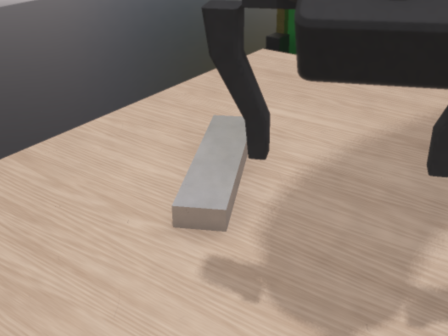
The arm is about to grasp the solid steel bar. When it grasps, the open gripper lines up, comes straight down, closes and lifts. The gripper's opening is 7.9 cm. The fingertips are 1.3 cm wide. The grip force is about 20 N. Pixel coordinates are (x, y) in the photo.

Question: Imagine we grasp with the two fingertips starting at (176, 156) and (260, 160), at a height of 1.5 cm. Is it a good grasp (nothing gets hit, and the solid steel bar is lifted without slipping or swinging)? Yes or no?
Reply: Yes
